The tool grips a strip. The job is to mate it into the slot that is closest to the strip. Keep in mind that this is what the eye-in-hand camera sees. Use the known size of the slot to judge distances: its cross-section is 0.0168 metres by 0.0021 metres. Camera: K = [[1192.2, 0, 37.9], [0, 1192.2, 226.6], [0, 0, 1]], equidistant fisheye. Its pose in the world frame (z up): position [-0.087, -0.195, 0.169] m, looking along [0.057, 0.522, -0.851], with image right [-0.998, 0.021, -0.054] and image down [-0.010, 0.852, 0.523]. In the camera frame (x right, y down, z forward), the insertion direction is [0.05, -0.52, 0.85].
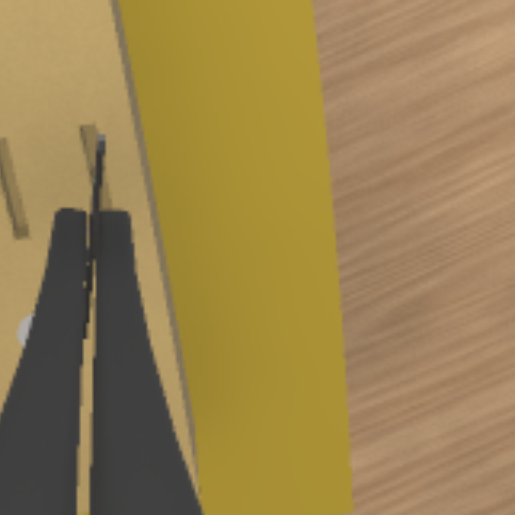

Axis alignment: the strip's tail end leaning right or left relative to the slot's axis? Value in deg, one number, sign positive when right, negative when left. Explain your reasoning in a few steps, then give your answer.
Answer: Leading end at [96, 188]
30 mm back along its center line: [91, 259]
If it were straight, that would be at [93, 311]
The difference has a component of 2.9 px left
At about 8.41 px/mm, that's 2.9 / 8.41 = 0.3 mm
Its tail end leans asin(0.3 / 30) = 1° that way, so its leading end points right
Answer: -1
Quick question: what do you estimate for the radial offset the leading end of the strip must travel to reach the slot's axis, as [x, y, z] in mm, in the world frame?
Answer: [-0.1, 0.1, 0.0]
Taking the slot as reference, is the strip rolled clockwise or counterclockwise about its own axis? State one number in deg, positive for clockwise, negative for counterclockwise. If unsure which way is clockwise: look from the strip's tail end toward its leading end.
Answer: 15
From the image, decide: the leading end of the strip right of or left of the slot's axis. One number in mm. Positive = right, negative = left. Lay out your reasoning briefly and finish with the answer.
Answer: Leading end at [96, 188], slot at [97, 178]
Gap along the axis ≈ 3.1 mm
Pushed straight in, it lands at [96, 177]
Its miss has a component of 0.8 px left
Scale that way ≈ 6.95 px/mm
Offset = 0.8 / 6.95 = 0.1 mm
Answer: -0.1
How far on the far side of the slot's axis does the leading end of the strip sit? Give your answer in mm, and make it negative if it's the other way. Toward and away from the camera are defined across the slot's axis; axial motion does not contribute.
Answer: -0.1
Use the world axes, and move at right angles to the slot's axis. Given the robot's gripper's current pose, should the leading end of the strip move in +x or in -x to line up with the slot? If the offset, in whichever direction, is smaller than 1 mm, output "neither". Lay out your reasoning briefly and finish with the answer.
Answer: Move right ≈ 0.1 mm, along [-1.00, 0.02, 0.00]
Move away from the camera ≈ 0.1 mm, along [0.02, 1.00, 0.00]
x: 0.1 × -1.0 + 0.1 × 0.02 = -0.1 mm
Answer: neither
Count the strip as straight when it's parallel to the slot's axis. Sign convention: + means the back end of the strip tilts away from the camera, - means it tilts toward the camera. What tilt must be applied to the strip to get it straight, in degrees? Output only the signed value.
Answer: +13
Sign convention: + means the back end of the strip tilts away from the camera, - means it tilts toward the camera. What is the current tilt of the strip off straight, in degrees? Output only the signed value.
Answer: -13
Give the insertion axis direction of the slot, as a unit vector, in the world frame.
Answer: [0.00, 0.00, -1.00]
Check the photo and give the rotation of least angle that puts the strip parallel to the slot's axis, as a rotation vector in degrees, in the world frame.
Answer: [-13, 0, 0]
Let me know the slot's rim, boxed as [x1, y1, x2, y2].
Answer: [79, 125, 114, 228]
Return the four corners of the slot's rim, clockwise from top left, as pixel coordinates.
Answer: [79, 127], [94, 125], [114, 226], [100, 228]
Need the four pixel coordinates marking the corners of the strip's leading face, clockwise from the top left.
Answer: [97, 133], [105, 134], [95, 241], [87, 240]
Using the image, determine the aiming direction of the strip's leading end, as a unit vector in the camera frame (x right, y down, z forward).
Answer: [0.07, -0.31, 0.95]
